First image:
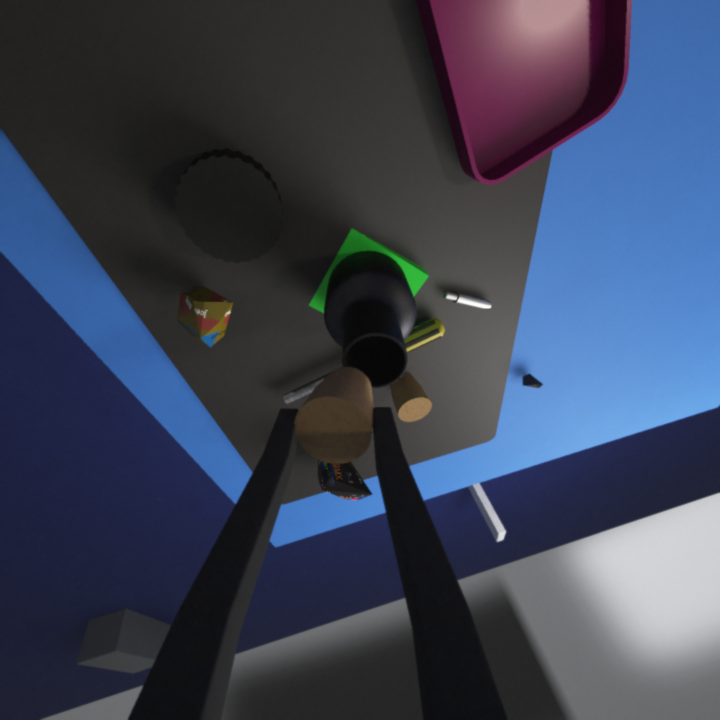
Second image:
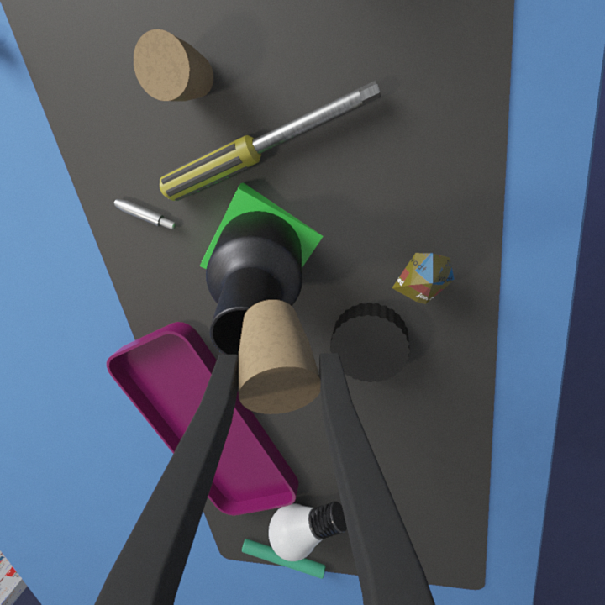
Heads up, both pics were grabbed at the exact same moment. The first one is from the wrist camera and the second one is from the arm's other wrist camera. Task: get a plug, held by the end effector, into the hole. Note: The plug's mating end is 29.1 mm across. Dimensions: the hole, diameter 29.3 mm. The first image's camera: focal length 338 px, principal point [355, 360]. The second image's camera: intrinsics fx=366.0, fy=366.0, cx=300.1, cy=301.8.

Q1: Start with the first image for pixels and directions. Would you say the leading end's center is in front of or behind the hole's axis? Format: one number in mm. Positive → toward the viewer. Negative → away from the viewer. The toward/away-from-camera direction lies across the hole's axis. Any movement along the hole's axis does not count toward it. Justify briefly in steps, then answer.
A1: The first image: leading end at [348, 388], hole at [375, 362]
The second image: leading end at [270, 319], hole at [243, 335]
Let g be the gap along the axis, d the offset away from the first image's camera, and s the offset to the right in the first image
s ≈ -13.9 mm
In the first image it looks 11.3 mm out along the axis: 0.55 g + 0.83 d + 0.06 s = 11.3
In the second image it looks -9.2 mm out along the axis: 0.63 g - 0.75 d + 0.21 s = -9.2
Solving: g = 4.2 mm, d = 11.9 mm
Answer: -11.9

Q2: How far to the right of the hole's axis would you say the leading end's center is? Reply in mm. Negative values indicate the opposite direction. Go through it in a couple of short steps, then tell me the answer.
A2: Leading end at [348, 388], hole at [375, 362]
Gap along the axis ≈ 4.3 mm
Pushed straight in, it lands at [348, 383]
Its miss has a component of 28.0 px to the left
Scale that way ≈ 2.02 px/mm
Offset = 28.0 / 2.02 = 13.9 mm
Answer: -13.9

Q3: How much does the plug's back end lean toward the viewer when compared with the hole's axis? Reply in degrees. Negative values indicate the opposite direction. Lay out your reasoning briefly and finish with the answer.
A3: Leading end at [348, 388]
30 mm back along its center line: [336, 421]
If it were straight, that would be at [347, 432]
The difference has a component of 10.3 px toward the viewer
At about 1.76 px/mm, that's 10.3 / 1.76 = 5.9 mm
Its back end leans asin(5.9 / 30) = 11° that way, so its leading end points away from the viewer
Answer: 11
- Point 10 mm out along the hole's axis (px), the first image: [376, 374]
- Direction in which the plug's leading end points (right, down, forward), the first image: [0.14, -0.37, 0.92]
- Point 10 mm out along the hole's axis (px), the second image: [241, 349]
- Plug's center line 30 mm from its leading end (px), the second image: [278, 374]
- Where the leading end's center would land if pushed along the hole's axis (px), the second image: [270, 313]
